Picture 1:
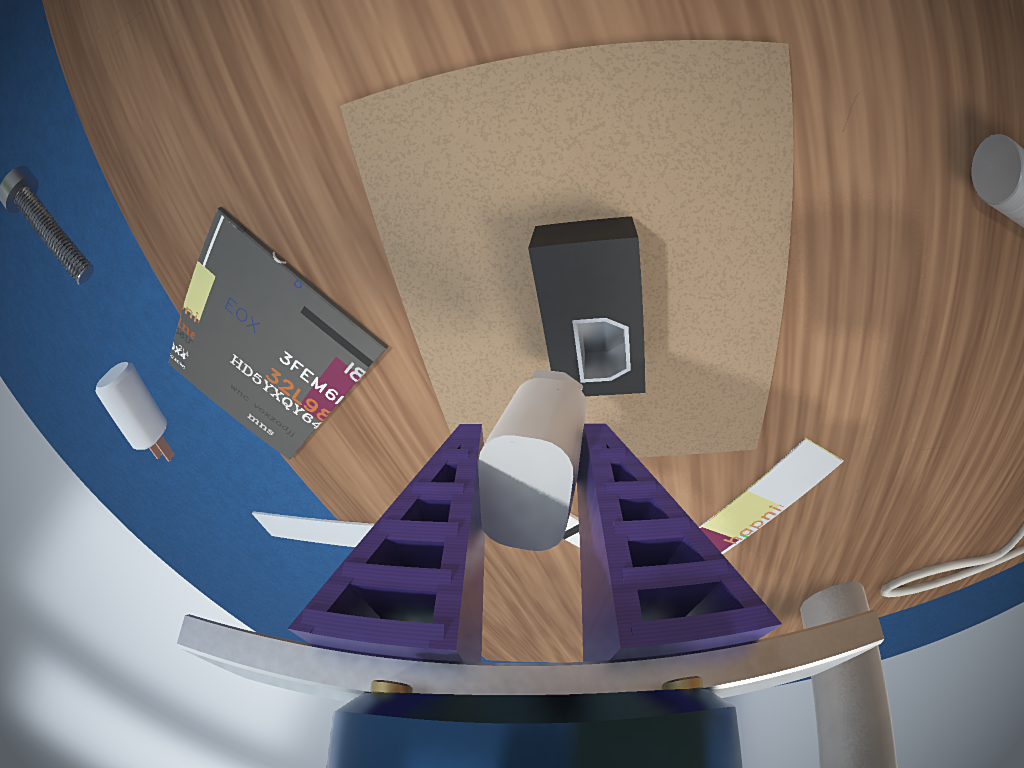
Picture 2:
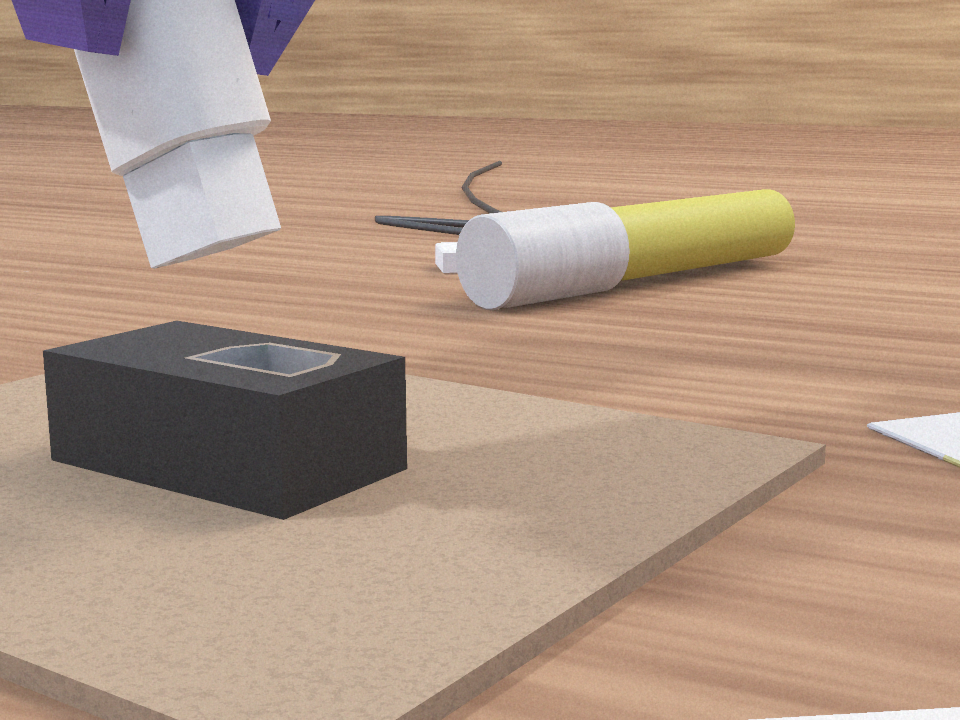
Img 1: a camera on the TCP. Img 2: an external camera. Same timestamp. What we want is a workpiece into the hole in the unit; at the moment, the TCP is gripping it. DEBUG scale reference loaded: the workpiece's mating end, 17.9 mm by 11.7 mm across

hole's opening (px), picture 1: (603, 350)
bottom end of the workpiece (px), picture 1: (556, 405)
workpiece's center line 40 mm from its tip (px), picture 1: (524, 494)
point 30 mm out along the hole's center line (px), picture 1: (604, 427)
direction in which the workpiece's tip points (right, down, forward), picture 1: [0.23, -0.34, 0.91]
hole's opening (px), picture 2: (271, 357)
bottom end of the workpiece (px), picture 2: (221, 247)
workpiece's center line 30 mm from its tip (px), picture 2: (154, 30)
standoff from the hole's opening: 17.9 mm
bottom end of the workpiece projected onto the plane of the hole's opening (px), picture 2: (227, 377)
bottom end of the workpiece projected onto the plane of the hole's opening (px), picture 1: (561, 363)

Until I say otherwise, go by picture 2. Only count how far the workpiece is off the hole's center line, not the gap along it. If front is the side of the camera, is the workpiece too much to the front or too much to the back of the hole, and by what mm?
Too much to the front, 10.8 mm.

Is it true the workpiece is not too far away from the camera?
Yes

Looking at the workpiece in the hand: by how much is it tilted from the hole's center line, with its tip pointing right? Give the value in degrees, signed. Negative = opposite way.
+14

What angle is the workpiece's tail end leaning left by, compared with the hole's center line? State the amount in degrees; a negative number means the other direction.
+14

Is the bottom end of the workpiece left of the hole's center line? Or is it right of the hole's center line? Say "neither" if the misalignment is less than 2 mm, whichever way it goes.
left

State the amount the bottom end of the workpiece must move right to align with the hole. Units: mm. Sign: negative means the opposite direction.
+6.2

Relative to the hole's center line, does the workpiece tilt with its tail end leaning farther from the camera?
yes

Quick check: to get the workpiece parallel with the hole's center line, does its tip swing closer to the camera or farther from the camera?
farther

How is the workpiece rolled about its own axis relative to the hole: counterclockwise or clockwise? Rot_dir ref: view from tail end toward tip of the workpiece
clockwise

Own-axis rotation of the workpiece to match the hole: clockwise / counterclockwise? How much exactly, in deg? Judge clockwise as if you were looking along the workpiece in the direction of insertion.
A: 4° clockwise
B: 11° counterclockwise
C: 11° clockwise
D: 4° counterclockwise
B

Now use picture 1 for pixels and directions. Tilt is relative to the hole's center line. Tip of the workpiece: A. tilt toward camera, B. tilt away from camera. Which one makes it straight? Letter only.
A

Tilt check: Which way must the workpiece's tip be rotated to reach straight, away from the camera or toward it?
The tip must be rotated 18° toward the camera.
